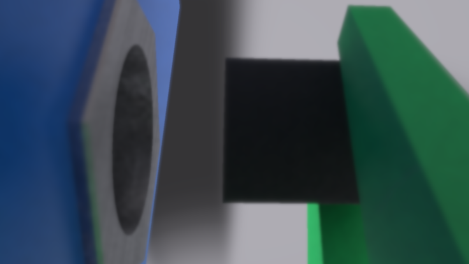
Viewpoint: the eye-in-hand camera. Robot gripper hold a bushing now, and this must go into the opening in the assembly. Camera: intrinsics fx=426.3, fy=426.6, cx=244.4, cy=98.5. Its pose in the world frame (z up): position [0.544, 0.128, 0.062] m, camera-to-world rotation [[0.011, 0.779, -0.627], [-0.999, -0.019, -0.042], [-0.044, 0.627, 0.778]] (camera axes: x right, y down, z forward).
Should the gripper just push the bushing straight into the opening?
Yes. It's lined up and straight, so slide it straight in.
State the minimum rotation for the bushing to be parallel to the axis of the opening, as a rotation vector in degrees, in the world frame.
[0, 0, 0]
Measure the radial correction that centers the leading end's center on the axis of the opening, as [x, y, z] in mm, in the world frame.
[1.5, 0.0, 0.0]
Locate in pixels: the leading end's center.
(224, 129)
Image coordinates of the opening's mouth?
(136, 137)
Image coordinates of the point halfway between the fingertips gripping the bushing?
(339, 84)
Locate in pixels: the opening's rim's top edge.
(140, 46)
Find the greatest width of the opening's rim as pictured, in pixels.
191
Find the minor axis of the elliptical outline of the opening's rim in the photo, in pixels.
41
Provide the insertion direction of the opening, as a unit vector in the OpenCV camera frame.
[-1.00, -0.02, -0.04]
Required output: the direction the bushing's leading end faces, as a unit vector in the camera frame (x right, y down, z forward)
[-1.00, -0.02, -0.04]
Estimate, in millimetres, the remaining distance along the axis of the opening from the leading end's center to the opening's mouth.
10.8 mm
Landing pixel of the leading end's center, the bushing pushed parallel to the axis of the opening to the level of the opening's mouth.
(138, 128)
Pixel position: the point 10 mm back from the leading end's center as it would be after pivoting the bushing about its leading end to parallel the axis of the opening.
(302, 130)
